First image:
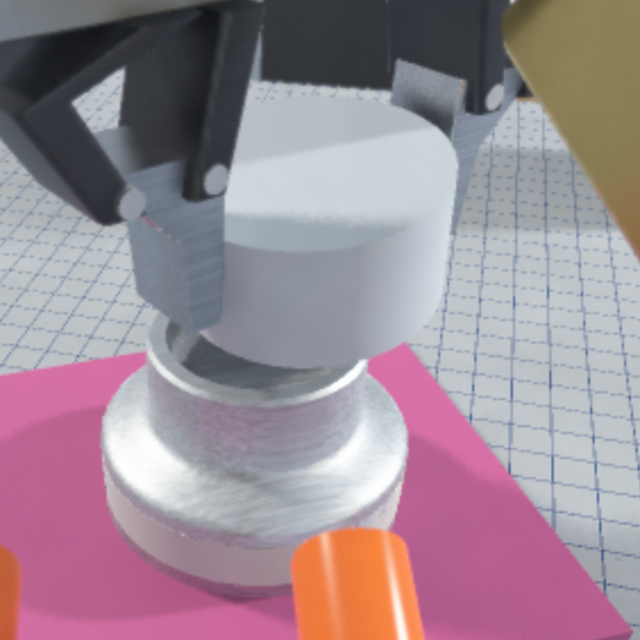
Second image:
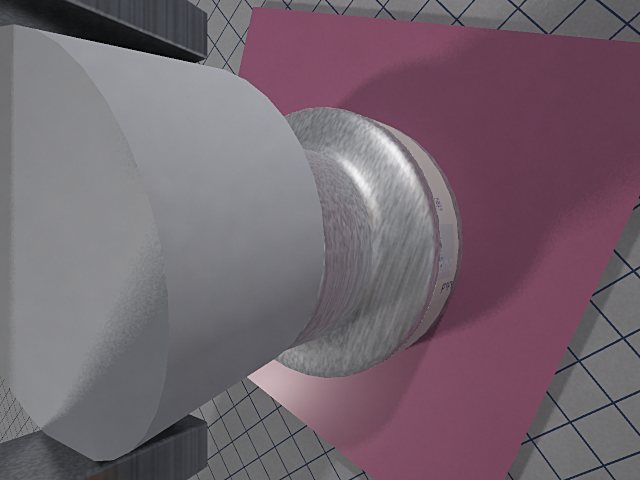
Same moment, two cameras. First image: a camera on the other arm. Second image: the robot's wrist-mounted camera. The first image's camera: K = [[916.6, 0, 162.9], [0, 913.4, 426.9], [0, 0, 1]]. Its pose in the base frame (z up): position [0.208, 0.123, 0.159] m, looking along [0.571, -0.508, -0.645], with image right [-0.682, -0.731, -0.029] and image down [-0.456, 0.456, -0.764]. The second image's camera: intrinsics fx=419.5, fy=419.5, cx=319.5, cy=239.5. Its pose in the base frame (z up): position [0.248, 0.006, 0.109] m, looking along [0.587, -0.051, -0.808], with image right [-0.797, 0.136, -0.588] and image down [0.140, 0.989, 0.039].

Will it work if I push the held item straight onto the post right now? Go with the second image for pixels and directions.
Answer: Not yet. Tilt the held item's back end 8 degrees toward the top of the picture and 2 degrees to the far side, pivoting on its leading end. Move the held item 4.6 mm toward the bottom of the picture and 9.2 mm to the far side. Then slide it straight on.
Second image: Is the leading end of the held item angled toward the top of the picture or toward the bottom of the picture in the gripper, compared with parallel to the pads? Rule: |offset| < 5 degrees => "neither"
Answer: Up
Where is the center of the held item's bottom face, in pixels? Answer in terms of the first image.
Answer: (308, 280)
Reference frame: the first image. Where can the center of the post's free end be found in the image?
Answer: (256, 333)
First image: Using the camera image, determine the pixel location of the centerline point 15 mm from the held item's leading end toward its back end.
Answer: (308, 216)
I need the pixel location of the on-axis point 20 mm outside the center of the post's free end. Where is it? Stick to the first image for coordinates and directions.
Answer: (260, 250)
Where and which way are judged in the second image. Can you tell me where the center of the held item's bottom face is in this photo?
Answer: (198, 226)
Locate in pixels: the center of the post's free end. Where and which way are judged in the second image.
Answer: (231, 249)
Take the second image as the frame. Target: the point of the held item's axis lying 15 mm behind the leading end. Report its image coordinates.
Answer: (114, 242)
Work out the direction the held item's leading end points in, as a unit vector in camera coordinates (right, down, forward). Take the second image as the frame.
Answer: [0.55, -0.18, 0.82]
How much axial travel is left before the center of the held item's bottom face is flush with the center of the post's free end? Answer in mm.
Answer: 15.5 mm
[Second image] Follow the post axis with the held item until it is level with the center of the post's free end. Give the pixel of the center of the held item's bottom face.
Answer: (262, 225)
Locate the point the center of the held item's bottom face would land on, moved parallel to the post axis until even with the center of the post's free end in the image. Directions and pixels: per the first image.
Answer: (302, 345)
